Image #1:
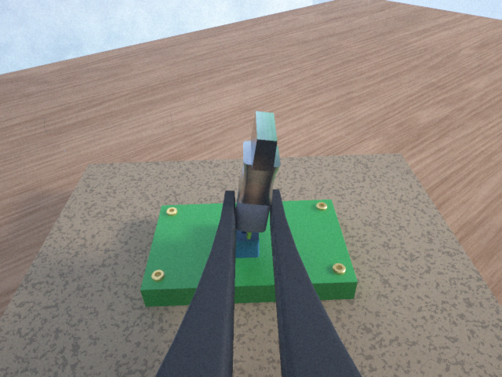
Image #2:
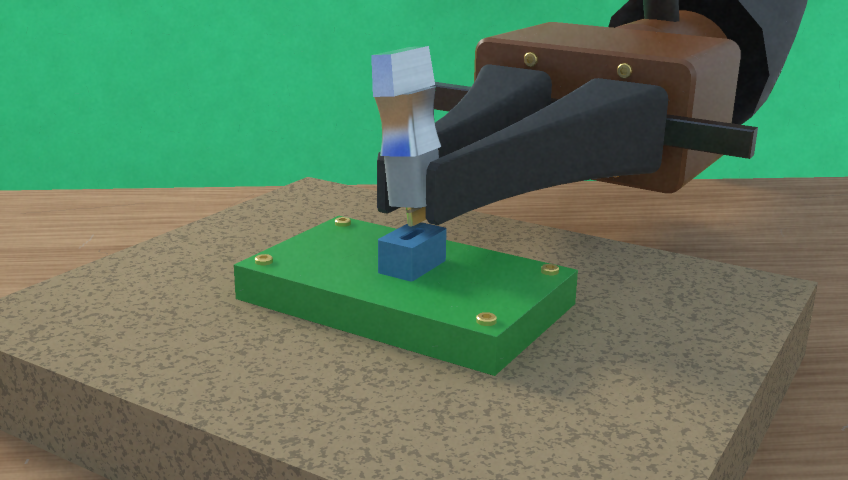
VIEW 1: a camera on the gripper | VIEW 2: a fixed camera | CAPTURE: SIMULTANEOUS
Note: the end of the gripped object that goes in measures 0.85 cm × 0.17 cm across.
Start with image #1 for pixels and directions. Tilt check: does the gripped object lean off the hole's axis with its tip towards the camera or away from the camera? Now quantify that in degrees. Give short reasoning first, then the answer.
If it were straight, the gripped object would be seen about 46° from end-on
It's seen about 46° from end-on
Its tail end leans 46 - 46 = 0°
Answer: 0°
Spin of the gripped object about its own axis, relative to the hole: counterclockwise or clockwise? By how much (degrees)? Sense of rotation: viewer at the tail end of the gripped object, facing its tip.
clockwise, 1°
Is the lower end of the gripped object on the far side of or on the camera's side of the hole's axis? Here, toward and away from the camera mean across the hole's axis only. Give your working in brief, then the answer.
Image #1: tip at [248, 231], hole at [244, 224]
Image #2: tip at [418, 222], hole at [412, 233]
Let g be the gap along the axis, d the offset away from image #1's camera, and s the offset to the right in image #1
s ≈ 1.5 mm
In image #1 it looks -2.6 mm out along the axis: 0.73 g + 0.68 d = -2.6
In image #2 it looks 3.1 mm out along the axis: 0.94 g - 0.3 d + 0.18 s = 3.1
Solving: g = 1.3 mm, d = -5.3 mm
Answer: camera's side
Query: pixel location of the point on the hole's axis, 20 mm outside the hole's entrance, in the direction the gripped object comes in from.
[242, 182]
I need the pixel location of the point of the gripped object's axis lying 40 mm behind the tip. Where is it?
[264, 137]
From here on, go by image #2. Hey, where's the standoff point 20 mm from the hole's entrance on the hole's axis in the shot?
[413, 158]
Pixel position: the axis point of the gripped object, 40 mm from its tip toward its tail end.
[402, 67]
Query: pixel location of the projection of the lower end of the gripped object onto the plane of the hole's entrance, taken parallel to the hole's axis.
[418, 226]
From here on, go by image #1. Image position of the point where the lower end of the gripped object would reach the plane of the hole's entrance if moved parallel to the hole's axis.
[248, 233]
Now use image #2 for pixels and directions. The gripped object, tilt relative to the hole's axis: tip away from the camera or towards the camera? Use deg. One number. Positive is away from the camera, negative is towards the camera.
-5
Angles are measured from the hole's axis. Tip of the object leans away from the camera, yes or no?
No
